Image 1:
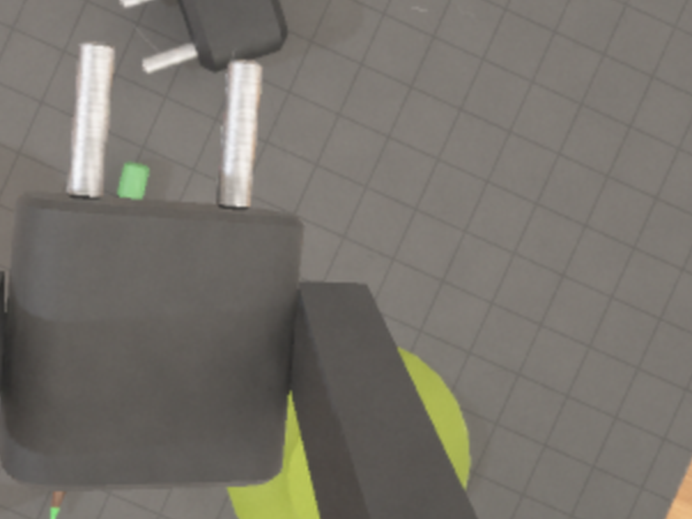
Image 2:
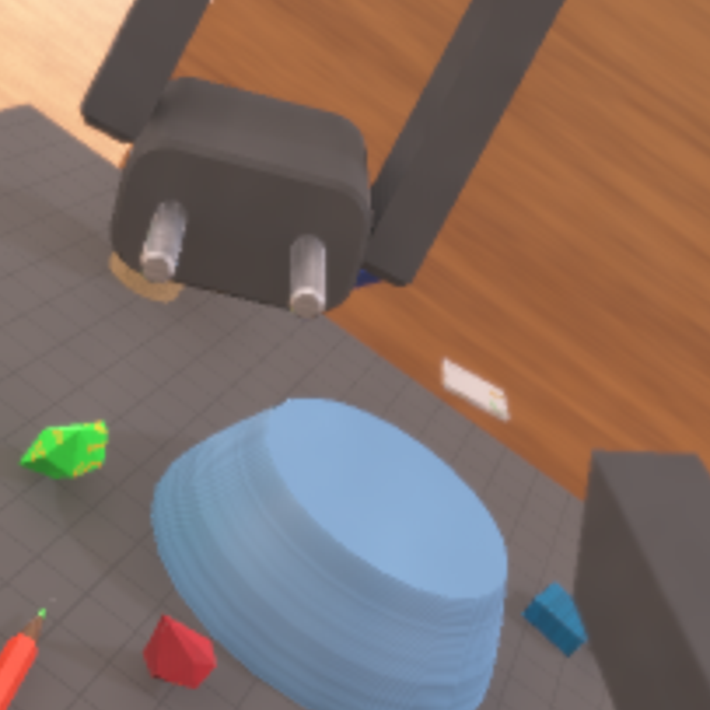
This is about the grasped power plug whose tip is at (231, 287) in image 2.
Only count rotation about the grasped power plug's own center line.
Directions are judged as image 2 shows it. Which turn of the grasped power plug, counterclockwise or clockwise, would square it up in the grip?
clockwise
